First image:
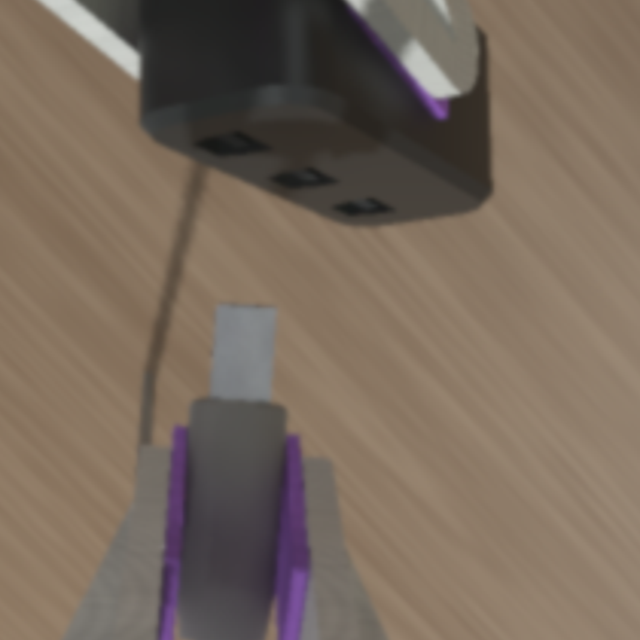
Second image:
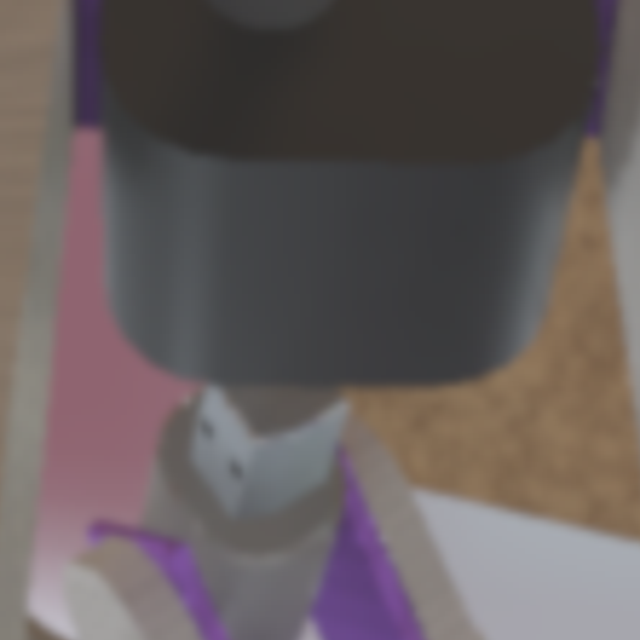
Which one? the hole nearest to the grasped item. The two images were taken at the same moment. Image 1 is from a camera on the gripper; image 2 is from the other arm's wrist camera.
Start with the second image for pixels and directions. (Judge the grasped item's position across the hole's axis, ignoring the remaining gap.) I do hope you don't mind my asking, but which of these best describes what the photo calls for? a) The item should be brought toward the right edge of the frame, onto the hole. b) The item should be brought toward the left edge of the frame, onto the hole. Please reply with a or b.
b
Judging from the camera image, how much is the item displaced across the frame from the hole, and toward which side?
2.0 mm toward the right
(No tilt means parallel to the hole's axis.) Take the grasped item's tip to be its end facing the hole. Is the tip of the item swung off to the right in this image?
Yes.
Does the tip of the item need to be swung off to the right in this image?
No.
